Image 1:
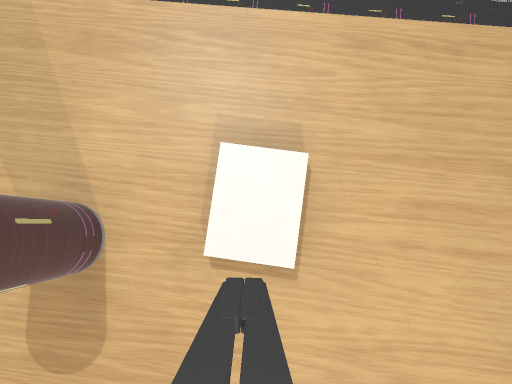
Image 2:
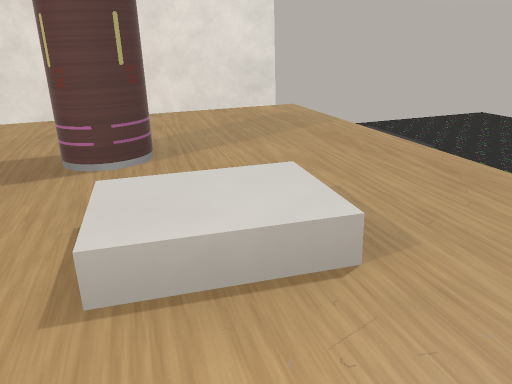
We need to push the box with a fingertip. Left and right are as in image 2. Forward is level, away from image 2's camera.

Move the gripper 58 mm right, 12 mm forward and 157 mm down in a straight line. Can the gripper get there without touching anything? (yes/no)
no
